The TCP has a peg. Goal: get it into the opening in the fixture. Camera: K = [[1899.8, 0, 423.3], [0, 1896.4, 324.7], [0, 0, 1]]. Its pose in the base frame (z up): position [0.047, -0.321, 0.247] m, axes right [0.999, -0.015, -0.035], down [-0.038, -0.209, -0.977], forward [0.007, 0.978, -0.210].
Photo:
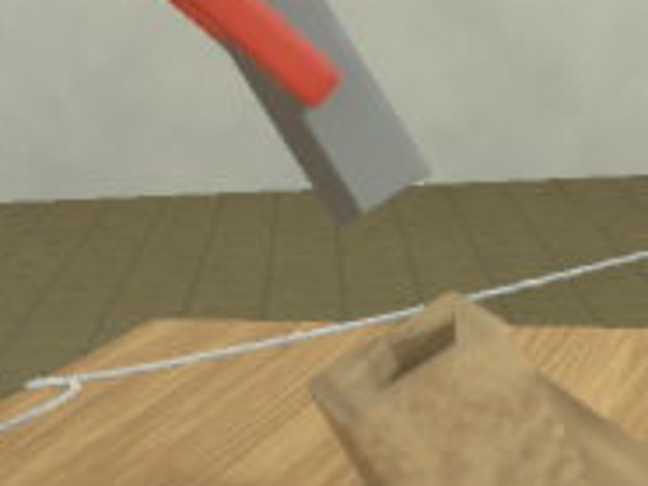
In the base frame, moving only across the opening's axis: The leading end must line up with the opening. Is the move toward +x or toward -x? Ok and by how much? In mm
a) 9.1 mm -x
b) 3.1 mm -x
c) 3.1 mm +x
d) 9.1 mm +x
a

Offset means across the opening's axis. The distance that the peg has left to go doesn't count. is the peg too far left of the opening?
no

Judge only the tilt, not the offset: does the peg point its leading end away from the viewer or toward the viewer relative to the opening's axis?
Toward

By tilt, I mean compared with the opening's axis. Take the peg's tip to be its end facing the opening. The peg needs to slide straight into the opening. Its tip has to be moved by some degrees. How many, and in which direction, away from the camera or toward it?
15 degrees, away from the camera.

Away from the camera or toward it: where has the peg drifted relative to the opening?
Away from it

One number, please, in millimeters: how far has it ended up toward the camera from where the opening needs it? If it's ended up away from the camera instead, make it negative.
-7.4 mm

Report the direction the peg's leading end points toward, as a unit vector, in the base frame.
[0.50, -0.14, -0.86]

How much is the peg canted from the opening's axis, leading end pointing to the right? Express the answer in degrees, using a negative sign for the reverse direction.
2

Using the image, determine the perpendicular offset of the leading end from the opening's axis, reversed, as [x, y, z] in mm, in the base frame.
[-9.1, -8.3, -5.6]
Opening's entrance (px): (401, 354)
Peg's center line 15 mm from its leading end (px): (342, 125)
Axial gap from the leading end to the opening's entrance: 23.2 mm
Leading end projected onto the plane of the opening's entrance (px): (451, 311)
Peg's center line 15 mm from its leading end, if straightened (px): (346, 124)
